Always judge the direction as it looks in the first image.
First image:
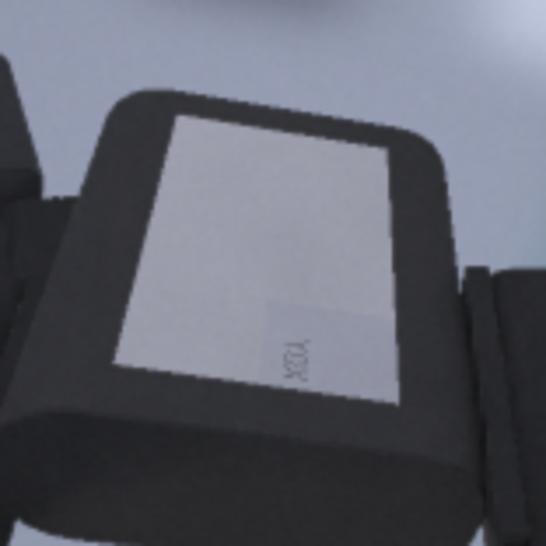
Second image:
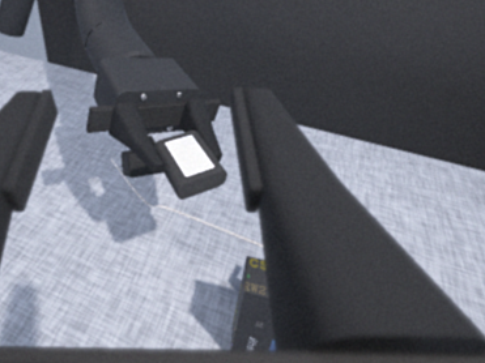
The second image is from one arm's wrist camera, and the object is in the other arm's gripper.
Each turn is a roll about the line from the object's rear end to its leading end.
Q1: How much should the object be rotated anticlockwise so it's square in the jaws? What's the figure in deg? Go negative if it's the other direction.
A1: 13
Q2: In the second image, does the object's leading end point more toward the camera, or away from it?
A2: Toward
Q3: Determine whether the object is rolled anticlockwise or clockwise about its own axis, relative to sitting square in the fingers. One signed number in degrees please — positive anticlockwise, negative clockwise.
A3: -13
